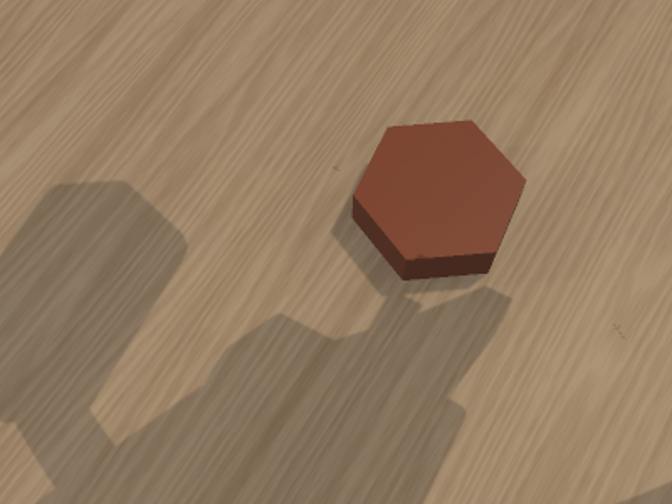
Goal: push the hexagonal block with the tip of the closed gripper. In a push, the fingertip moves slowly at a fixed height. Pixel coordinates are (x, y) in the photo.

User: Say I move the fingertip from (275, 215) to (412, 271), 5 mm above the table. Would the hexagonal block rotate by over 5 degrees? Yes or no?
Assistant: Yes
